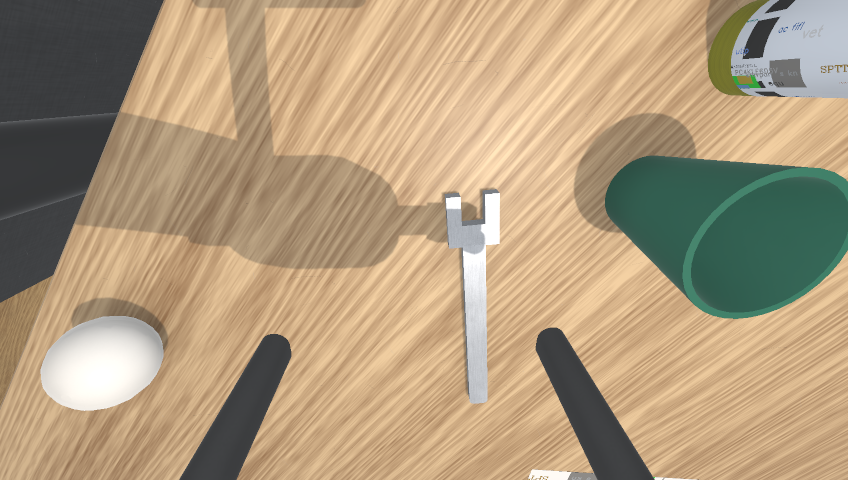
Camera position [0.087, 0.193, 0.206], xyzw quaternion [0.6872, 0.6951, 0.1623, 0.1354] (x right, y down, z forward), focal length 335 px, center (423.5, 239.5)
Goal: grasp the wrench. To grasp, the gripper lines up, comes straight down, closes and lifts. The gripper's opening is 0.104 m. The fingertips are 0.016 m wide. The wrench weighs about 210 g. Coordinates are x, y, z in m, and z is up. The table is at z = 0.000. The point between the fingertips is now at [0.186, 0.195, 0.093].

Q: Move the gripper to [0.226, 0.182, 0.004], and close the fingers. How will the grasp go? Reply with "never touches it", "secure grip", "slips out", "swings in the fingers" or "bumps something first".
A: bumps something first
